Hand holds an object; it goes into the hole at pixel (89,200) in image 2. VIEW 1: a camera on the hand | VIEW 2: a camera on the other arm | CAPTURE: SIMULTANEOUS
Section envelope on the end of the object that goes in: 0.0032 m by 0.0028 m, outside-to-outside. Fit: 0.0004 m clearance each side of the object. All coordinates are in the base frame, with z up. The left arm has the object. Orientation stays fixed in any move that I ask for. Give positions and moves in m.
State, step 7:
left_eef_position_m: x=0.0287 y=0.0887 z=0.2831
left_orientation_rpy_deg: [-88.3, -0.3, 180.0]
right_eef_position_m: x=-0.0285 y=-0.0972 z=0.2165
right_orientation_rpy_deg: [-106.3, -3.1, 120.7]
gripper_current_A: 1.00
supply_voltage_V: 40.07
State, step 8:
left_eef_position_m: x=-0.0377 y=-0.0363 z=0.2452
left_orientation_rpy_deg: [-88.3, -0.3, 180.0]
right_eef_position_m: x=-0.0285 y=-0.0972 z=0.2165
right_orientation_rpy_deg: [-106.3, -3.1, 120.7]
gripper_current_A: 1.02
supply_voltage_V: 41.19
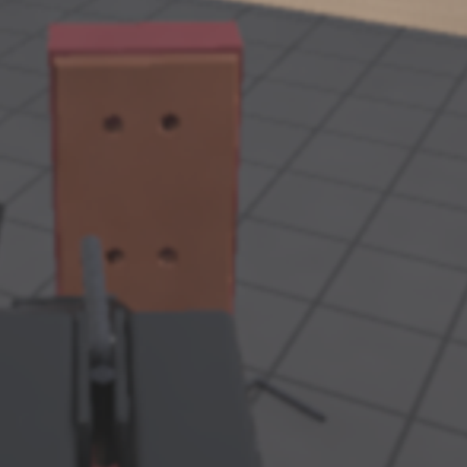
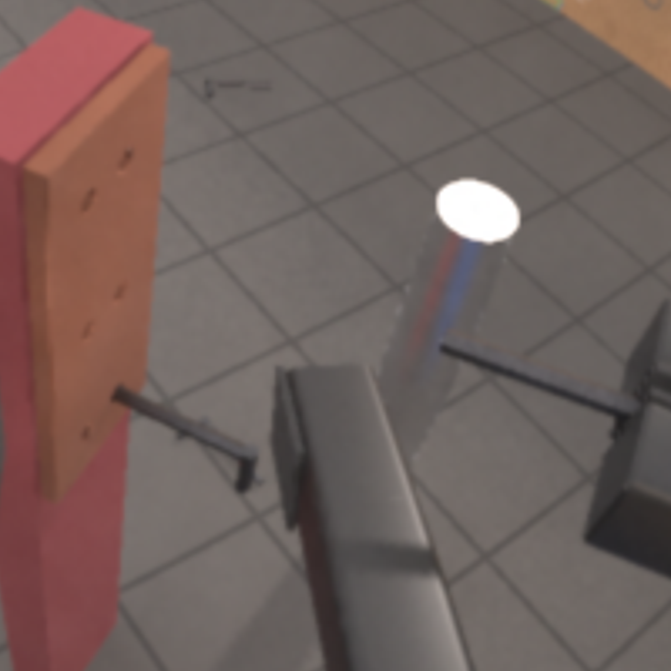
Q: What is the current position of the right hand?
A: x=-0.0285 y=-0.0972 z=0.2165
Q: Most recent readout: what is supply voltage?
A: 41.19 V
